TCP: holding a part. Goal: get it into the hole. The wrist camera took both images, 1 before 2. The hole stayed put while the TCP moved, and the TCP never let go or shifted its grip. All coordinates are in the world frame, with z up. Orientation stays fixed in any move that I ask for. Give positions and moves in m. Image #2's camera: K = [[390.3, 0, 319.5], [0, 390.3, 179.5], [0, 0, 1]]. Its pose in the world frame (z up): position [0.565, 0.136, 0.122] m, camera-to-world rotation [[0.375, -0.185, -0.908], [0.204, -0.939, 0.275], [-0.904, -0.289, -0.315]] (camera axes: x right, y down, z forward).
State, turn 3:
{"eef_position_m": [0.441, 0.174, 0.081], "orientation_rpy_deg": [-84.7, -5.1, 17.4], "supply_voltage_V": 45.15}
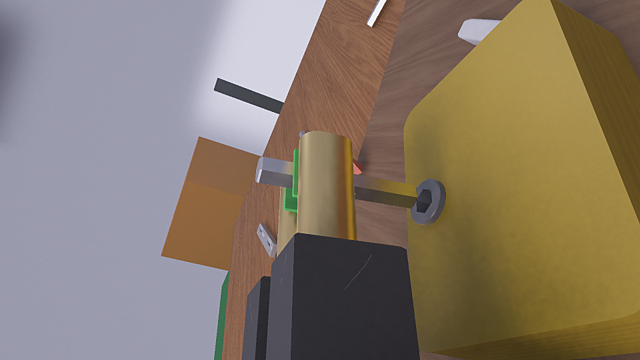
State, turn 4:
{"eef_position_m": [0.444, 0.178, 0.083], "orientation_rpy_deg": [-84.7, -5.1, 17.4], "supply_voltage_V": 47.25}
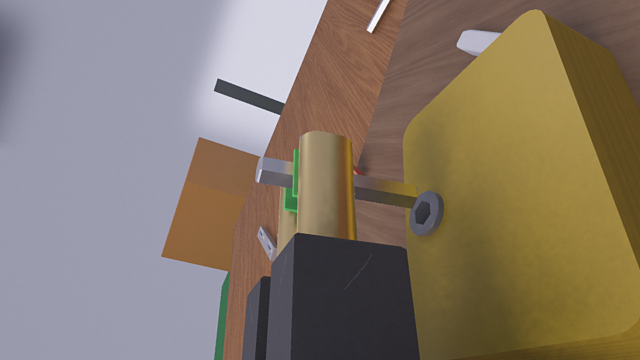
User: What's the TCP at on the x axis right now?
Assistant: 0.444
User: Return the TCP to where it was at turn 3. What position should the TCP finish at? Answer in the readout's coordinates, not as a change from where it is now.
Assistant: [0.441, 0.174, 0.081]
